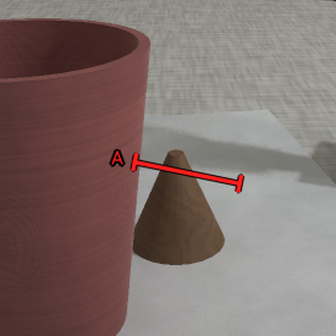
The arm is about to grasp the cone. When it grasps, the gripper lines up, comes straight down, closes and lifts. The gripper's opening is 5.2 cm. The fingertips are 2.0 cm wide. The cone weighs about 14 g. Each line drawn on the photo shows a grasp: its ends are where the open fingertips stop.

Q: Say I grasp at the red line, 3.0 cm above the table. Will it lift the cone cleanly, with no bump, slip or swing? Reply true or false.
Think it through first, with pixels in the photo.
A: Open fingertips: (134, 162) and (239, 183)
Way in: clear.
The fingers overlap it by 1.2 cm from their tips.
Width at the pads: 1.6 cm
Once gripped, the pads press on it about 25° from head-on.
Weight: about 14 g
Center of mass: (176, 215), 0.3 cm horizontally from the middle of where it's gripped
The pads can hold that.
Answer: true
